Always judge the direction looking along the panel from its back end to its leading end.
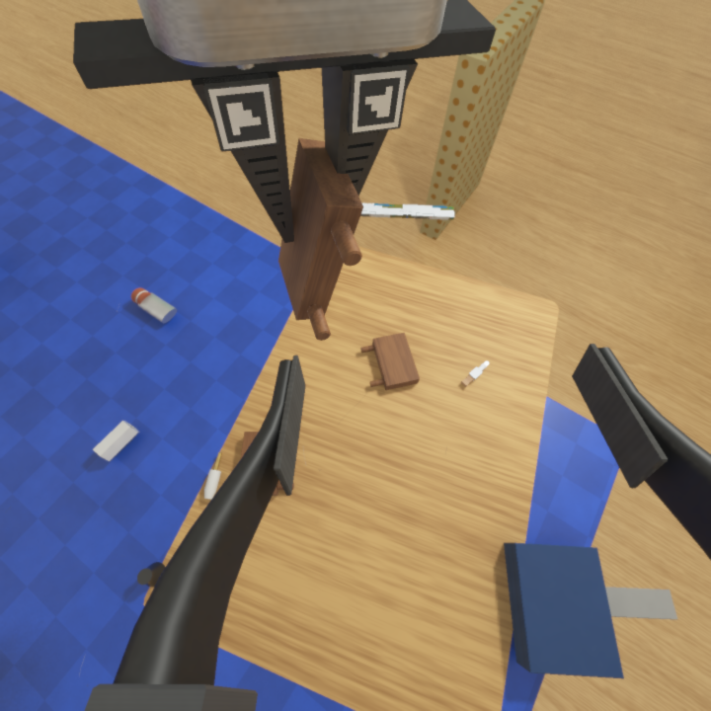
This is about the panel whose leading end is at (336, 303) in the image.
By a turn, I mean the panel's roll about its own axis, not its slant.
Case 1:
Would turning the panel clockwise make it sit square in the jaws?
Yes
